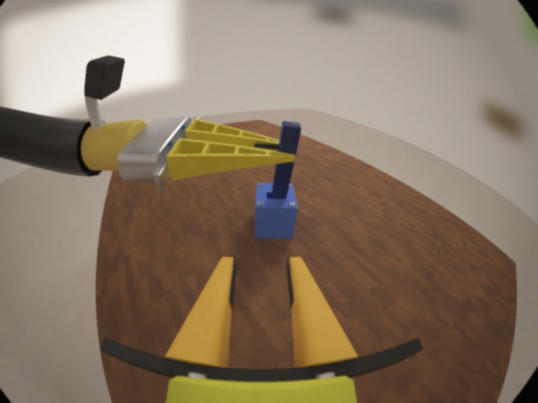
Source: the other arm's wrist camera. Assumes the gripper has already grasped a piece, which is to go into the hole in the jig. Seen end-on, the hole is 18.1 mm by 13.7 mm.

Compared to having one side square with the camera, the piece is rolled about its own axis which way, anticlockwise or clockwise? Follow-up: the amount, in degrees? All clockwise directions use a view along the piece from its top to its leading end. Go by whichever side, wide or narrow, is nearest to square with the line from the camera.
Hard to tell from this view: somewhere between 1° anticlockwise and 32° anticlockwise. I'd look again from closer, or from another side.
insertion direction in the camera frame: [-0.02, 0.83, 0.55]
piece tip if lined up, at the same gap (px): [274, 194]
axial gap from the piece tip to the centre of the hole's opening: 1.4 mm
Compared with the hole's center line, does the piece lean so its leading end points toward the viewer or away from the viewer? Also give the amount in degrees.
away, 10°
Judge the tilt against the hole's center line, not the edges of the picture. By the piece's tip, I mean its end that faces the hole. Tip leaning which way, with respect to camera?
Away from the camera.
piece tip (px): [278, 195]
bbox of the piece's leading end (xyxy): [272, 192, 285, 199]
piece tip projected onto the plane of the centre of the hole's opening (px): [278, 196]
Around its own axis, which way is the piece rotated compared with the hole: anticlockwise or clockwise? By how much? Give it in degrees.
Hard to tell from this view: probably between 19° clockwise and 12° anticlockwise. A closer look or another angle would help.
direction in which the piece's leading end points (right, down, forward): [-0.08, 0.71, 0.70]
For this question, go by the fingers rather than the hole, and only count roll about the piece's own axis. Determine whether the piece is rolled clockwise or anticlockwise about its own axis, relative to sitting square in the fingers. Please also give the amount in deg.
Unclear from this view: somewhere between 19° clockwise and 12° anticlockwise. A closer look or another angle would help.
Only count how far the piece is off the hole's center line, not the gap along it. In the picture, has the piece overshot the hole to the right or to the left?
It has overshot to the right.
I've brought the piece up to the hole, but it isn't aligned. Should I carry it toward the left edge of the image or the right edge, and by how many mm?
The left edge, 4.6 mm
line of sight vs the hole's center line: 57°
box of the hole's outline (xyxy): [266, 192, 283, 199]
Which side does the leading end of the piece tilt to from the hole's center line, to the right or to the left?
left
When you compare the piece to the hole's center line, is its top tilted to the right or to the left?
right
